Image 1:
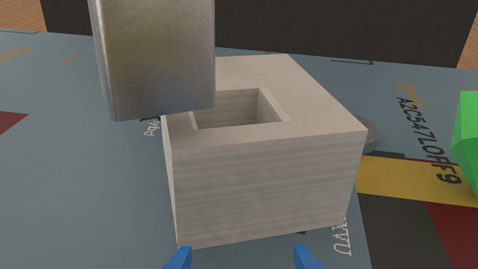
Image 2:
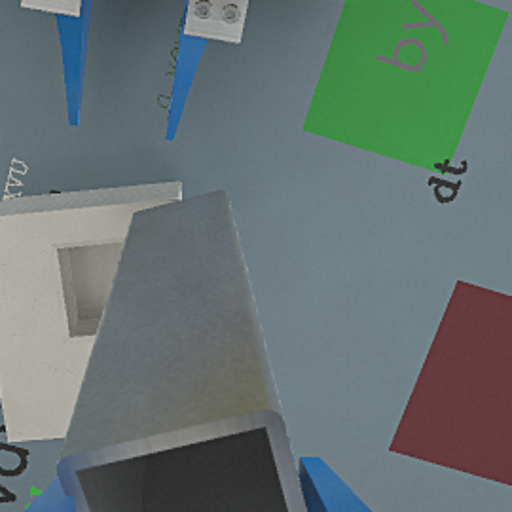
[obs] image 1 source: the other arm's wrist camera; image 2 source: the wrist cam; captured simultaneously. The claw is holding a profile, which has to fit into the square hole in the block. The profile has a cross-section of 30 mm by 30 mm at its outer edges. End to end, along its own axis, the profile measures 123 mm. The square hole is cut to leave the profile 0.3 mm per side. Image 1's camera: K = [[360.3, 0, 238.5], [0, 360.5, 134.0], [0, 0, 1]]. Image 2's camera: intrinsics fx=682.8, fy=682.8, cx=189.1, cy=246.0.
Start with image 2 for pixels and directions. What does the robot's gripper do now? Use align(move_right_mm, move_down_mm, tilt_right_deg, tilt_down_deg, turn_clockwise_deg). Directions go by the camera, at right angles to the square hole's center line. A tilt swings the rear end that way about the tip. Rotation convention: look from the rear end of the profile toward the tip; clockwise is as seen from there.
align(-26.9, 17.4, -1, -5, 9)

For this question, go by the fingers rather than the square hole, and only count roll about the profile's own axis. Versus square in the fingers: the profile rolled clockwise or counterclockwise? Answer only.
counterclockwise

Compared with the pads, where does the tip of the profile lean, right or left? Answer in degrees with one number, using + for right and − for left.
0

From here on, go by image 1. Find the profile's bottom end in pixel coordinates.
(155, 96)

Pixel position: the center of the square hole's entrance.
(232, 102)

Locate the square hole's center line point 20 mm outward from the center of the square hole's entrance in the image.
(234, 51)

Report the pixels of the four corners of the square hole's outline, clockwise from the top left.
(186, 88), (259, 83), (284, 118), (198, 126)

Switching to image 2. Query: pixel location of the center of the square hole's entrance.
(108, 290)

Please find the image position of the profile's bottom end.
(190, 247)

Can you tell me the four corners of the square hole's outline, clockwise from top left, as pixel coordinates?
(55, 249), (150, 240), (160, 330), (68, 339)

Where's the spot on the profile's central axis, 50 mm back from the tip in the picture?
(191, 311)

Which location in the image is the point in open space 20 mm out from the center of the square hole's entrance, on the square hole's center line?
(100, 309)

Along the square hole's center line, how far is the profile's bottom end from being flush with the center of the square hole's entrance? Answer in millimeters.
11.6 mm

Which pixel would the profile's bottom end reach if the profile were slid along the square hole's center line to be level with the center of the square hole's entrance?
(190, 239)

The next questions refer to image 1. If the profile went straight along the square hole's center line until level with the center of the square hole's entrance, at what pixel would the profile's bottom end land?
(158, 128)

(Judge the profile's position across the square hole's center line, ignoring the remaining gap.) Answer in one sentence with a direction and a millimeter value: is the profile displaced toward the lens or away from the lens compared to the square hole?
It is displaced 18.6 mm toward the lens.
